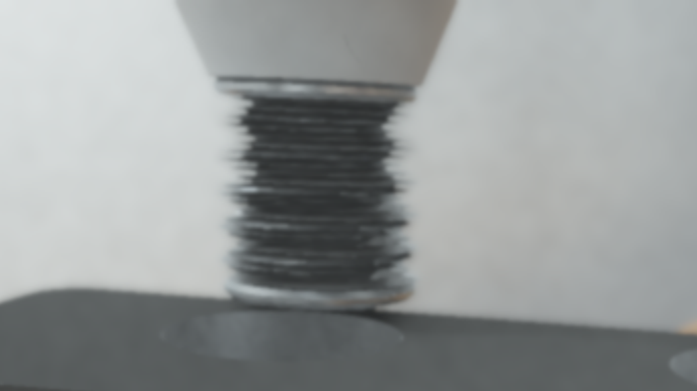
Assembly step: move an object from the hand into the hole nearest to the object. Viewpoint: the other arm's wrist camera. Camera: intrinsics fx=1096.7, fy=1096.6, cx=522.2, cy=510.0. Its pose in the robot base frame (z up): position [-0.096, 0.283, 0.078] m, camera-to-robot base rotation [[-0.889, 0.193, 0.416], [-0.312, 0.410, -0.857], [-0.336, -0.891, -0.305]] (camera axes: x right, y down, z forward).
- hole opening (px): (284, 333)
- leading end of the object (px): (321, 294)
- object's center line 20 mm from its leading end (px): (316, 41)
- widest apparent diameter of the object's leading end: 183 px
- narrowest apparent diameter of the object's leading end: 28 px
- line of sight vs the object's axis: 81 deg
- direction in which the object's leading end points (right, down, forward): [-0.04, 0.94, 0.34]
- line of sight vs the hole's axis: 78 deg
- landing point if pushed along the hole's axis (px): (322, 310)
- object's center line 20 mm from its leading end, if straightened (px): (318, 41)

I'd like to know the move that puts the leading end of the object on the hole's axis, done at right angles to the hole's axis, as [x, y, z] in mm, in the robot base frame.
[-2.1, 9.9, 0.1]

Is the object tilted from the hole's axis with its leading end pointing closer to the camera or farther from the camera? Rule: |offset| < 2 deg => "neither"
neither

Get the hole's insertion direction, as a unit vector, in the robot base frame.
[0.37, 0.09, -0.92]

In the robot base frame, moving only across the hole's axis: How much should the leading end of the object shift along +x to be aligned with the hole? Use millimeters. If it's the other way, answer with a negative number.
-2

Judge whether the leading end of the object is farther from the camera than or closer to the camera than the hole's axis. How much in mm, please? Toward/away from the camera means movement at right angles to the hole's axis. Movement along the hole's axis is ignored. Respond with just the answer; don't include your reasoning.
farther, 10 mm

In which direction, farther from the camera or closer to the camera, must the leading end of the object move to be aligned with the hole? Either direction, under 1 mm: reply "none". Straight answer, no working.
closer

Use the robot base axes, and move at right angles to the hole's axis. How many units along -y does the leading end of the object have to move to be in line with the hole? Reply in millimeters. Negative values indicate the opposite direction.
-10
